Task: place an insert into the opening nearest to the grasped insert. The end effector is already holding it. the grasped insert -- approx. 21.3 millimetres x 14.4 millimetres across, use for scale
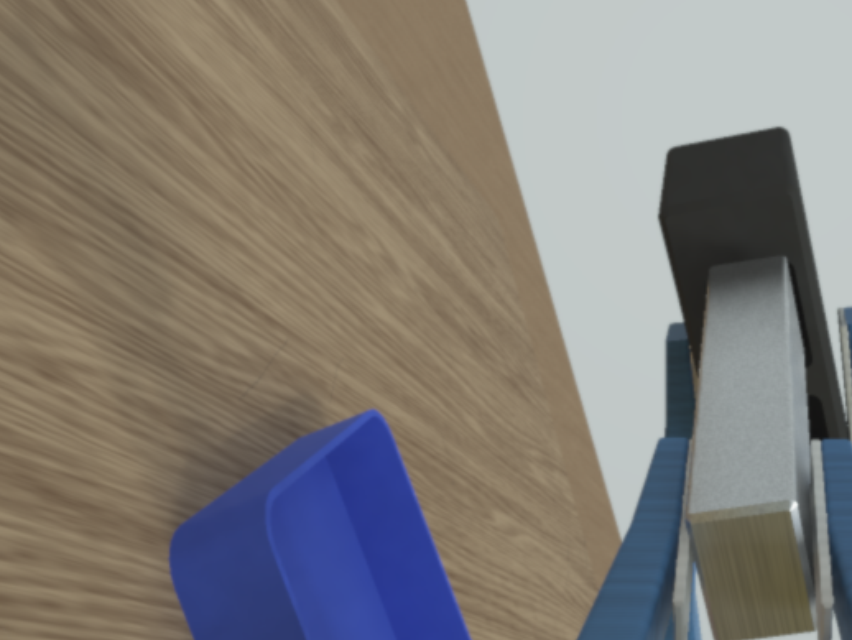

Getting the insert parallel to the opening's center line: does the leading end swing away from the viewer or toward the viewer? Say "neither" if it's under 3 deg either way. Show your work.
If it were straight, the insert would be seen about 30° from end-on
It's seen about 30° from end-on
Its tail end leans 30 - 30 = 0°
Final answer: neither

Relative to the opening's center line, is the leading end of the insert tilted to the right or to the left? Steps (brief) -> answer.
Leading end at (757, 309)
50 mm back along its center line: (755, 484)
If it were straight, that would be at (766, 486)
The difference has a component of 11.1 px to the left
At about 6.96 px/mm, that's 11.1 / 6.96 = 1.6 mm
Its tail end leans asin(1.6 / 50) = 2° that way, so its leading end points to the right
Final answer: right

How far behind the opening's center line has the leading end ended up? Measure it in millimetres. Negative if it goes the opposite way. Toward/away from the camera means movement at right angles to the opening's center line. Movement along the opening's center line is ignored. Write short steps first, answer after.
Leading end at (757, 309), opening at (759, 322)
Gap along the axis ≈ 3.3 mm
Pushed straight in, it lands at (756, 300)
Its miss has a component of 22.3 px toward the viewer
Scale that way ≈ 4.62 px/mm
Offset = 22.3 / 4.62 = 4.8 mm
Final answer: -4.8

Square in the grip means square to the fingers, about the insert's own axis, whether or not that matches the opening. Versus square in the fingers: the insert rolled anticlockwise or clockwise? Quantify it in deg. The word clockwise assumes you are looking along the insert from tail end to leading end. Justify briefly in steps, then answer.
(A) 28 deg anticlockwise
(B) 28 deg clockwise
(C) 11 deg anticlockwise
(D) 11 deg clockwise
Across its leading end, its midline runs from (723, 314) to (790, 304)
Square in the fingers, that would run from (723, 308) to (790, 309)
So it's rolled about 11° anticlockwise
Final answer: C

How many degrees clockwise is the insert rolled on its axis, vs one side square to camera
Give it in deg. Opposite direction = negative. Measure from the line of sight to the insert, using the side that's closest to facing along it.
-11

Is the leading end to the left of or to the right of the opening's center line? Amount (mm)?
left, 0.2 mm

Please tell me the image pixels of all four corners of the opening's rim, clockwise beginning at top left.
(701, 275), (792, 258), (814, 367), (727, 383)

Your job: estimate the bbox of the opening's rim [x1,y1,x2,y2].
[701, 258, 814, 383]

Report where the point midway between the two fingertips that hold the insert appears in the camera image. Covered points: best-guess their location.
(754, 466)

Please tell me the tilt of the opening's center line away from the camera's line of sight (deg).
31 deg
